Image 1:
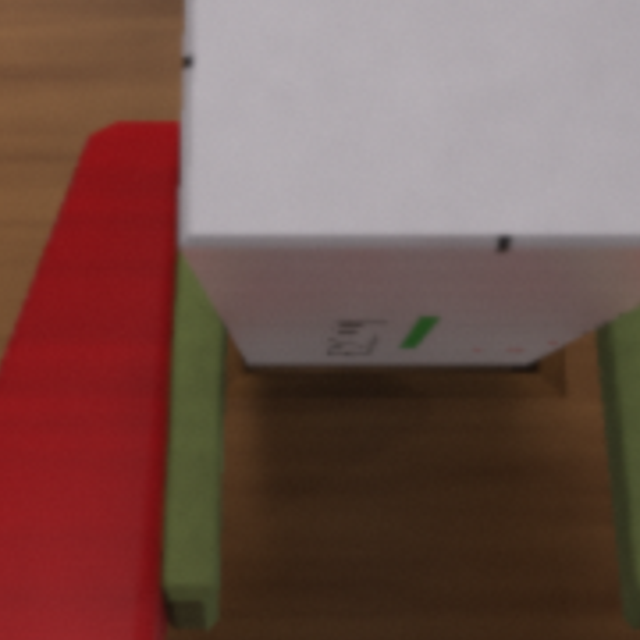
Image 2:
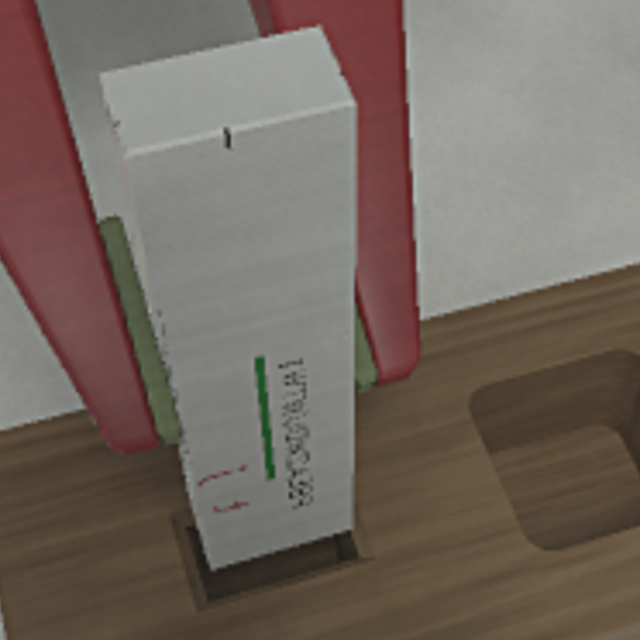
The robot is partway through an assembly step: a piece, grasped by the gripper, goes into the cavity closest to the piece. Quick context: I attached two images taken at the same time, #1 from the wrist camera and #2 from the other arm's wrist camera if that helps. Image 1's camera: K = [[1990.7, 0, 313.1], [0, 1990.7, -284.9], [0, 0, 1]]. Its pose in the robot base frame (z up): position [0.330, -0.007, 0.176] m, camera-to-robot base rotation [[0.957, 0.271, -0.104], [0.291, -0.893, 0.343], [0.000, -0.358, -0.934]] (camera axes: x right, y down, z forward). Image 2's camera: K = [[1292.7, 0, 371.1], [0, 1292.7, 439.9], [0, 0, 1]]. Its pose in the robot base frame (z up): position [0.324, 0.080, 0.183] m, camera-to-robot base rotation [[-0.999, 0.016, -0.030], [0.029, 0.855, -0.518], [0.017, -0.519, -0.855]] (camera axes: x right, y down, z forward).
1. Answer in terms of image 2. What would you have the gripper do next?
It's lined up and straight, so guide it straight in.
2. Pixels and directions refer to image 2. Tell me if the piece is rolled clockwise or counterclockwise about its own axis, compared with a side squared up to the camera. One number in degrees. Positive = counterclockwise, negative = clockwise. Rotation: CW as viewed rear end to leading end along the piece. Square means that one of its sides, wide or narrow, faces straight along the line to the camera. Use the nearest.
11
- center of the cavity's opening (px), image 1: [390, 286]
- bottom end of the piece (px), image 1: [386, 289]
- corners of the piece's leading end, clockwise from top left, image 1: [249, 217], [522, 217], [527, 363], [248, 363]
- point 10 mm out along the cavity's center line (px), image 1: [396, 271]
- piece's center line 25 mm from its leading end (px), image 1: [403, 249]
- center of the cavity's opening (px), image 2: [271, 536]
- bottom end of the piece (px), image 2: [272, 518]
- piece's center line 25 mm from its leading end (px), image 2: [260, 407]
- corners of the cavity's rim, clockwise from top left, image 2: [184, 521], [333, 479], [360, 551], [206, 597]
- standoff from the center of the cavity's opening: 3.6 mm
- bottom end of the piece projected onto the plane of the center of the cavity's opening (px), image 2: [273, 532]
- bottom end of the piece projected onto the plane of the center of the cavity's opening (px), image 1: [384, 294]
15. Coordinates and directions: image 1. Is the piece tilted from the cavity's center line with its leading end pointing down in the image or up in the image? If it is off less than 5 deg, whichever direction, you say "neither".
neither
